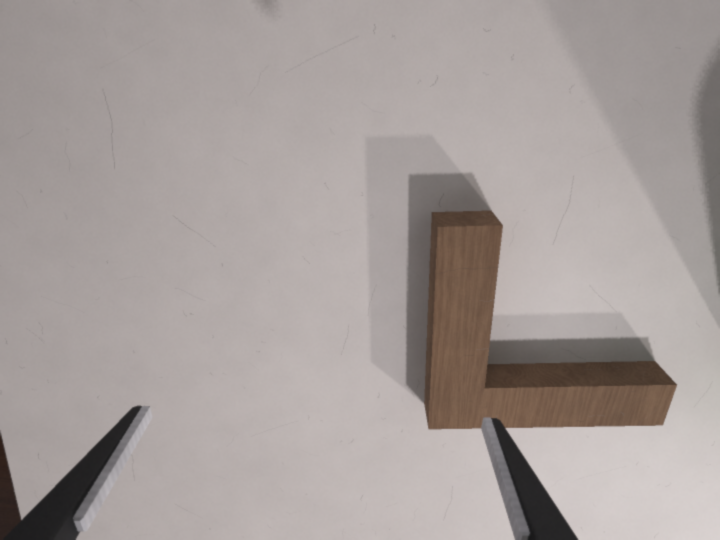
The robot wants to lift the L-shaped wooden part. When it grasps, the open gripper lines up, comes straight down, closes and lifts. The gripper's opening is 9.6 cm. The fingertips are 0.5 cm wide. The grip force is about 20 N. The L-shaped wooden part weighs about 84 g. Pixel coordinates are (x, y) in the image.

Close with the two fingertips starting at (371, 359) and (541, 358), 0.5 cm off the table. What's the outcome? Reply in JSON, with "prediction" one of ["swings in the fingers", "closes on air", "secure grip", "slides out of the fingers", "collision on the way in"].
{"prediction": "secure grip"}
